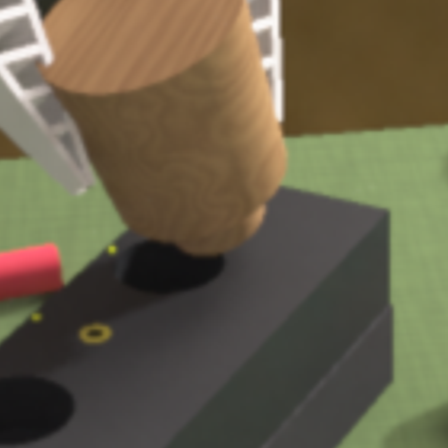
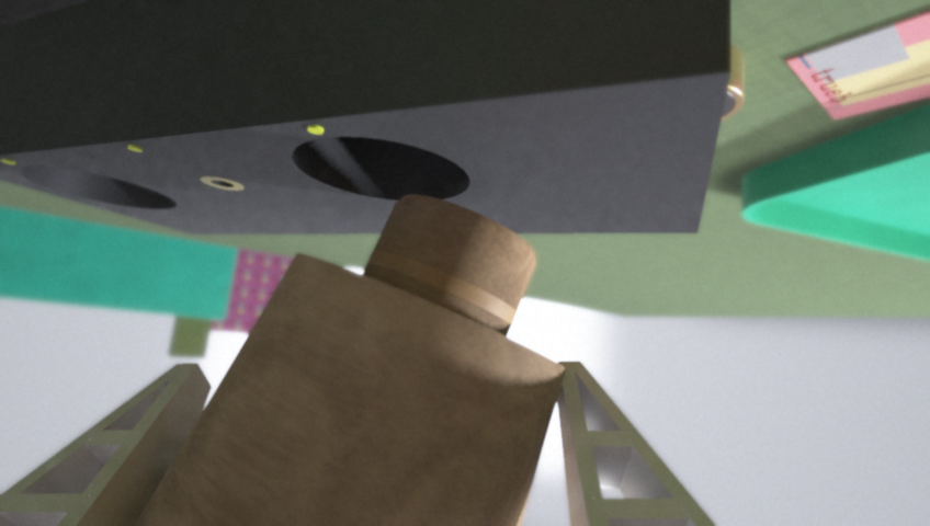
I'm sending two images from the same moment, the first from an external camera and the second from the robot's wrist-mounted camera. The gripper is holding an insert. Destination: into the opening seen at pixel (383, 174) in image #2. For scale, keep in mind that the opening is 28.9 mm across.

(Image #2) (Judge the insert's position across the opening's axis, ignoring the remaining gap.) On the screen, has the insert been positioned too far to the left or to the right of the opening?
It has been positioned too far to the right.

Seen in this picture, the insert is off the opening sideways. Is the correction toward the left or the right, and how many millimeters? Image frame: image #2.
Toward the left, 14.9 mm

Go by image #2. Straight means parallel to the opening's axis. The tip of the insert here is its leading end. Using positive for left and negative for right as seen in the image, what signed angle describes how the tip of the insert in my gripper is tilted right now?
-17.4°

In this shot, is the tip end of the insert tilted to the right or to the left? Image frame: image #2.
It's tilted to the right.

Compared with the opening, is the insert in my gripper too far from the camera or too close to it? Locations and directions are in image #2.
It's too far from the camera.

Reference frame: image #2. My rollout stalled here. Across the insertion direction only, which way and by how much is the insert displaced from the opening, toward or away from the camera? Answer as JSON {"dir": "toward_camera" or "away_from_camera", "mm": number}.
{"dir": "away_from_camera", "mm": 0.8}

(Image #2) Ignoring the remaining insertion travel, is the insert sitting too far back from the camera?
Yes.
